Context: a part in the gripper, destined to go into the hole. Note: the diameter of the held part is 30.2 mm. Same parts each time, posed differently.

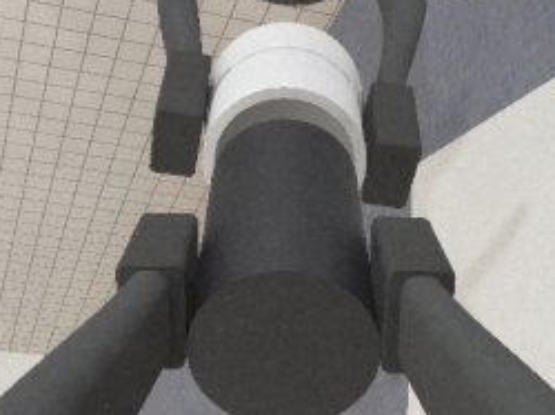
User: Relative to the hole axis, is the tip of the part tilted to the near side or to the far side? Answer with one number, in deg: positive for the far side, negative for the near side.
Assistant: 0
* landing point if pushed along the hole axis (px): [284, 163]

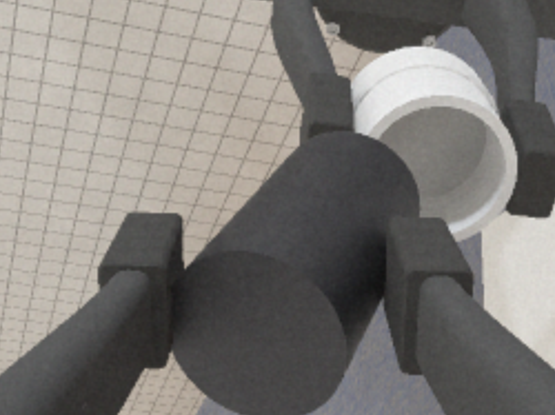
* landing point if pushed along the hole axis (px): [343, 172]

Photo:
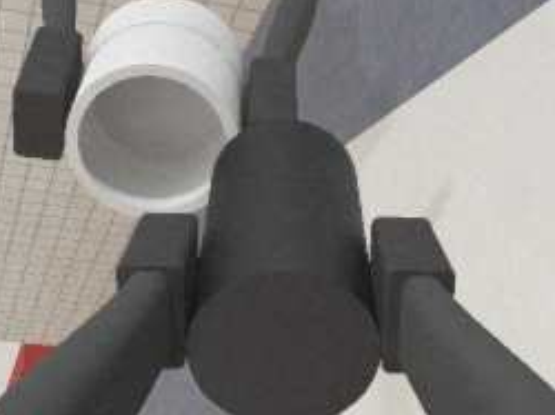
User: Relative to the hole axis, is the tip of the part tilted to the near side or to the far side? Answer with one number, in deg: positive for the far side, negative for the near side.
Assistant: 1
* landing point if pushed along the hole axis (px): [283, 178]

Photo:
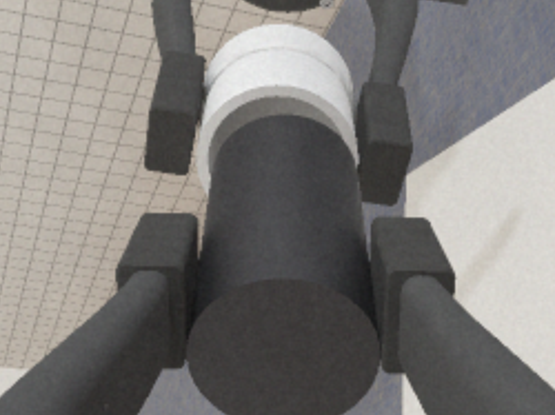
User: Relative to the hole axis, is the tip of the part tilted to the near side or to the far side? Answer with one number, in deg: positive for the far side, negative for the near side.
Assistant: -3
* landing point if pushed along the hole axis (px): [284, 153]

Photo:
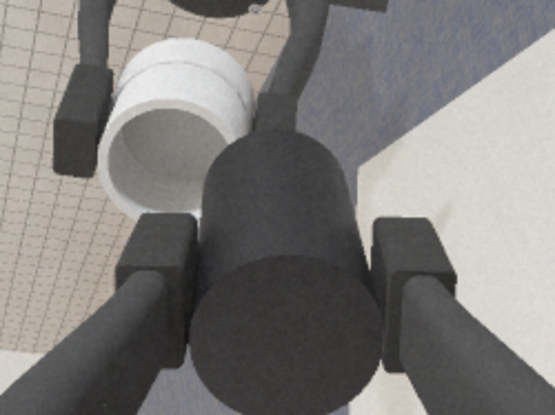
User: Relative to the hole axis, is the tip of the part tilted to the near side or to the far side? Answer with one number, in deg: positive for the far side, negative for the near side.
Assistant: 5
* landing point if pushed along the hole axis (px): [276, 136]

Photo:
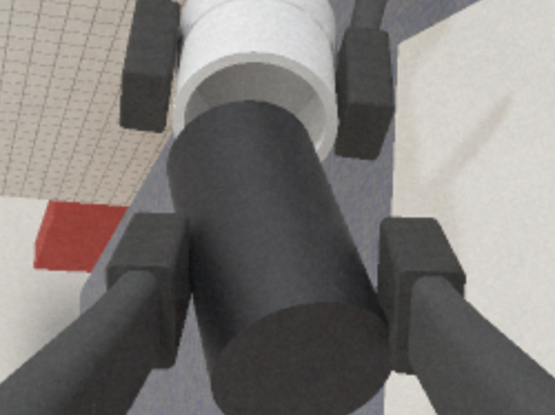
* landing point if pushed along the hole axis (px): [242, 125]

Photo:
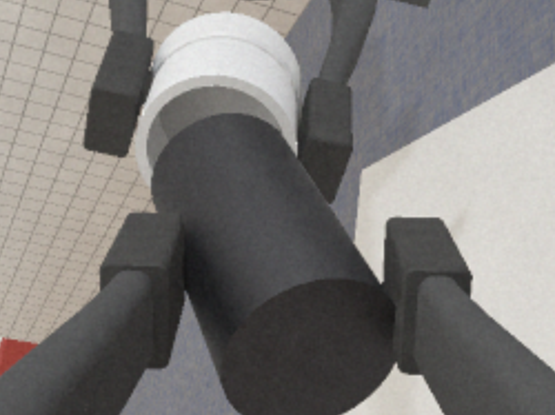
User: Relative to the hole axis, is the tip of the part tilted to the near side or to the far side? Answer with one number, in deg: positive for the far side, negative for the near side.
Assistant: -1
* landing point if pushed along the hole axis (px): [227, 148]

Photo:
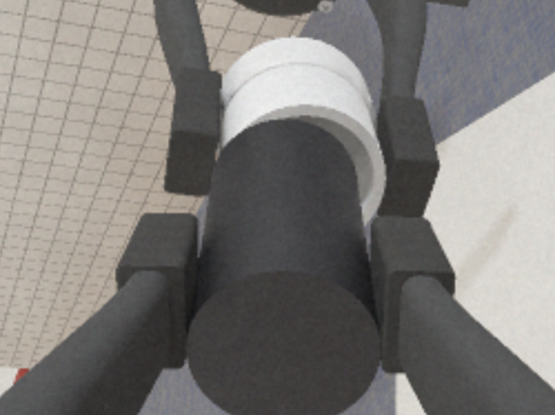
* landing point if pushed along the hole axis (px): [282, 172]
